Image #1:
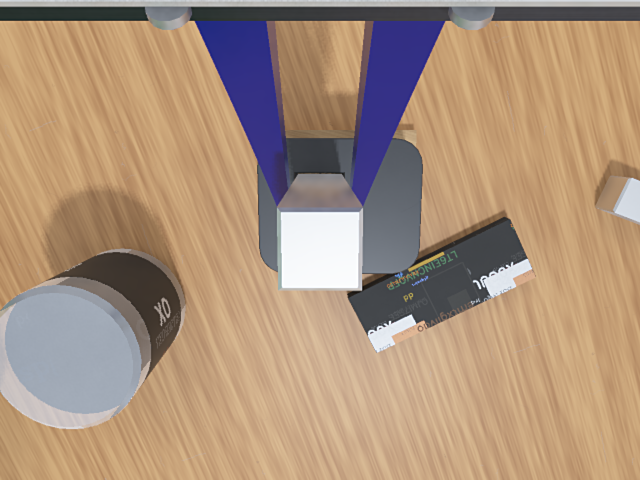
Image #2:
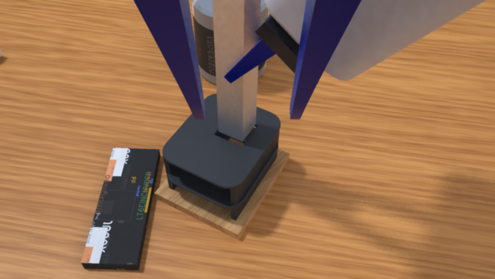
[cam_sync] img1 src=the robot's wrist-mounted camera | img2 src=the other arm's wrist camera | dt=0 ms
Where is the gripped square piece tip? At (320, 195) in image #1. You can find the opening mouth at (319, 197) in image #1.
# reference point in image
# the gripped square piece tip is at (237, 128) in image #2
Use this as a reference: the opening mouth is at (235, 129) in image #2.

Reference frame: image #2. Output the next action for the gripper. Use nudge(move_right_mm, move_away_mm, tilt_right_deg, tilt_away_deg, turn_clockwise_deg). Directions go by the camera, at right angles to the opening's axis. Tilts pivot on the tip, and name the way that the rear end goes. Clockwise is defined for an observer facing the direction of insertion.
nudge(-0.8, 0.6, 0, 0, 0)

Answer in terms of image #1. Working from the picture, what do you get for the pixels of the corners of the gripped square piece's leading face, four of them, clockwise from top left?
(300, 175), (339, 175), (338, 213), (301, 213)

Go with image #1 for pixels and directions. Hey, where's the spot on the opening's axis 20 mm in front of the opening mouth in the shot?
(319, 204)

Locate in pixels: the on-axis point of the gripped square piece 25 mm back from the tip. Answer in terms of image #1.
(320, 204)

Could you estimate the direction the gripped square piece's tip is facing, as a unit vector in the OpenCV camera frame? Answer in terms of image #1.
[0.00, -0.19, 0.98]

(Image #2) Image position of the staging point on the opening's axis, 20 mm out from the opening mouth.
(235, 103)

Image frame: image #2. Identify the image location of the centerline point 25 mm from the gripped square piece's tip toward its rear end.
(237, 94)

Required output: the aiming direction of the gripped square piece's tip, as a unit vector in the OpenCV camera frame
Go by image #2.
[-0.02, 0.65, 0.76]

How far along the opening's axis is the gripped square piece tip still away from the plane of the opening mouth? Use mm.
2 mm

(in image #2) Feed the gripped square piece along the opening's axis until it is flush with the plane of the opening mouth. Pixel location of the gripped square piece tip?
(237, 130)

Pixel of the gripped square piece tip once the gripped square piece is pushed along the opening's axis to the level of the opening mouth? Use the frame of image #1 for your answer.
(320, 194)
